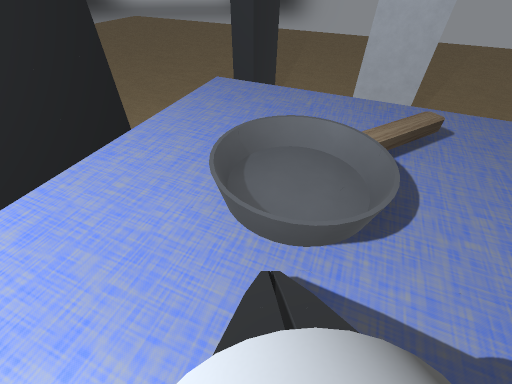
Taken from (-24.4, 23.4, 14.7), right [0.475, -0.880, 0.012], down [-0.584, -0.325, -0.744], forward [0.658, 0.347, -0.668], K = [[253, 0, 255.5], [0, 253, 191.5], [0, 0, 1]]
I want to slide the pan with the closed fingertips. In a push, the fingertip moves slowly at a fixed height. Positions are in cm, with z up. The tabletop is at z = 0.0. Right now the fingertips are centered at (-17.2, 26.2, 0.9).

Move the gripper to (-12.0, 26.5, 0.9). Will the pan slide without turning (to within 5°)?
Yes

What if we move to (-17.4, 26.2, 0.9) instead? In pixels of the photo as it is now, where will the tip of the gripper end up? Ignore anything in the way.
(268, 282)

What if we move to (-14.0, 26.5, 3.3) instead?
(290, 215)
